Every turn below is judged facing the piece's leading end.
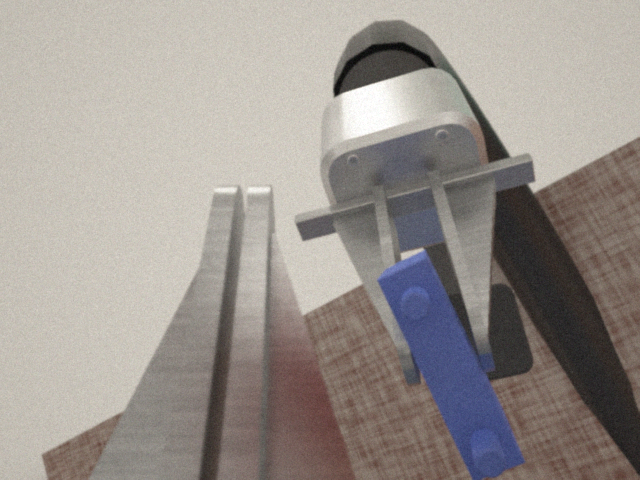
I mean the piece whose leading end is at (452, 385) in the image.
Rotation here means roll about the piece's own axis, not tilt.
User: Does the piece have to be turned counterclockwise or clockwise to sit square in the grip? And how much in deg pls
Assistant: 11 degrees clockwise

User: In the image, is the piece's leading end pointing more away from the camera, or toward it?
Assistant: Toward

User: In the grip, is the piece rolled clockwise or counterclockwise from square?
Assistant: Counterclockwise
